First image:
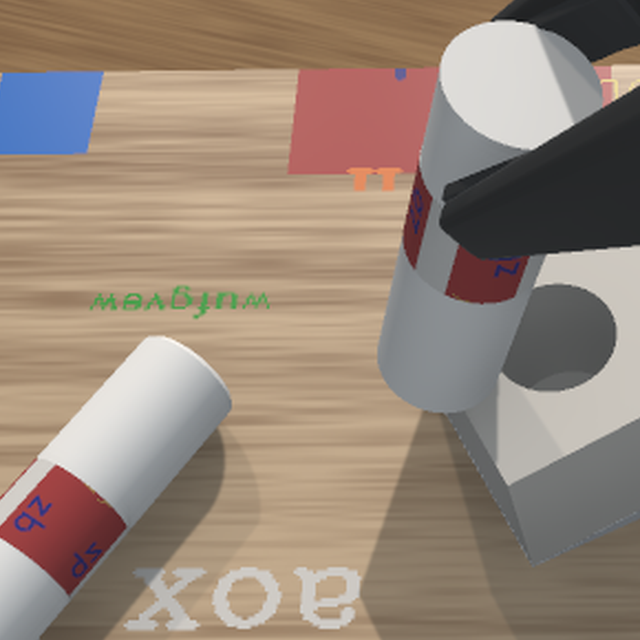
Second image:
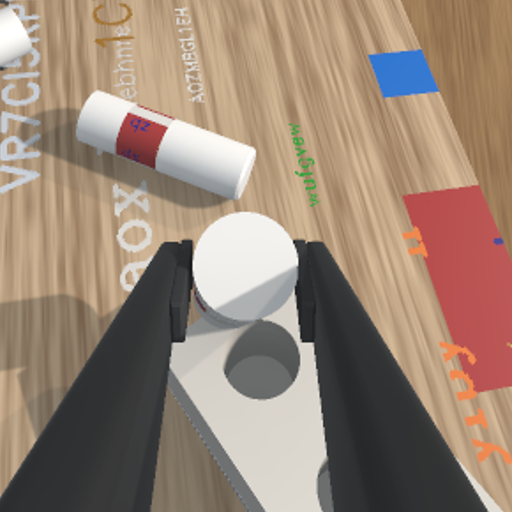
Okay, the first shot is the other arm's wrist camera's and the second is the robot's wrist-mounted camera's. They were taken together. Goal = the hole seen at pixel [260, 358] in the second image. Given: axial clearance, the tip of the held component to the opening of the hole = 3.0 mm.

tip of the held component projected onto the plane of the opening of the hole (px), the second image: (229,296)
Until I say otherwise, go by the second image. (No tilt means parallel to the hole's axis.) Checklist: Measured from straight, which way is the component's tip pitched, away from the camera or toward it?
The tip is pitched 20° away from the camera.
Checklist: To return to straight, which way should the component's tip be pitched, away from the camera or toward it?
The tip should be pitched 20° toward the camera.
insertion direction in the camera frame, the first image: [0.14, 0.41, 0.90]
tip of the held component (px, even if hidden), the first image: (437,362)
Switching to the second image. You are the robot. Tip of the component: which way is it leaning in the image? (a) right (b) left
b
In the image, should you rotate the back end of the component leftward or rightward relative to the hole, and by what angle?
Leftward, 4°
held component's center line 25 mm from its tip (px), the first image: (469,259)
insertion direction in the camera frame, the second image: [0.00, 0.65, 0.76]
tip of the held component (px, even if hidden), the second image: (228,291)
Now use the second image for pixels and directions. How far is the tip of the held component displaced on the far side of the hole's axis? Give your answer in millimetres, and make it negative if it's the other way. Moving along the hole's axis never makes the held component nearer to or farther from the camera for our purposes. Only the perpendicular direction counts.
16
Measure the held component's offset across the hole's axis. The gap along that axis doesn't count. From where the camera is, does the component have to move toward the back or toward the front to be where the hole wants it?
front
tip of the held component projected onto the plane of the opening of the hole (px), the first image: (441,373)
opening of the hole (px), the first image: (553,336)
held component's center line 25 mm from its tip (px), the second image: (234,282)
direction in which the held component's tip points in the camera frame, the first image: [-0.21, 0.42, 0.88]
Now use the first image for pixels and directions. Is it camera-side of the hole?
Yes.
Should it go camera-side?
No.
